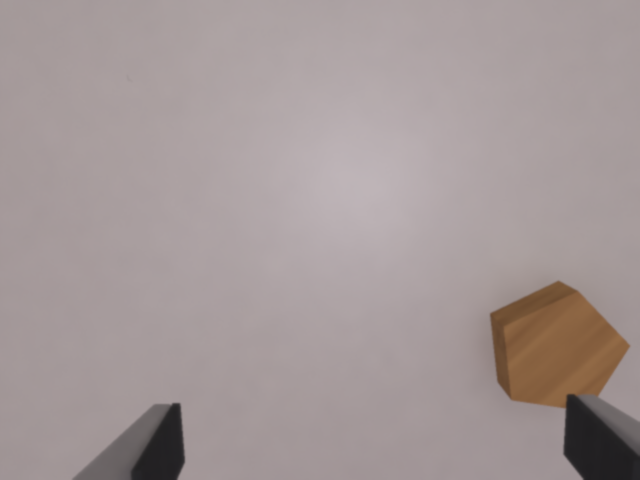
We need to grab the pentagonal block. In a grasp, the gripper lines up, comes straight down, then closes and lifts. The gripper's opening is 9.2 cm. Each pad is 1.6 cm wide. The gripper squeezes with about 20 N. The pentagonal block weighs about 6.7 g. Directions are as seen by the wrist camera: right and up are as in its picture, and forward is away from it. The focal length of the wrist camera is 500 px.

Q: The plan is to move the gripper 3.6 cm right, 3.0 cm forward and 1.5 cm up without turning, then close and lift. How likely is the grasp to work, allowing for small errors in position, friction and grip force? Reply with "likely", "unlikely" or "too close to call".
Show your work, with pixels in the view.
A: Open fingertips: (327, 345) and (633, 338)
Their height above the table: 0.6 cm
Way in: clear.
The fingers overlap it by 0.6 cm from their tips.
Width at the pads: 3.7 cm
Once gripped, the pads press on it head-on.
Weight: about 6.7 g
Center of mass: (552, 347), 0.2 cm horizontally from the middle of where it's gripped
The pads can hold that.
Answer: likely
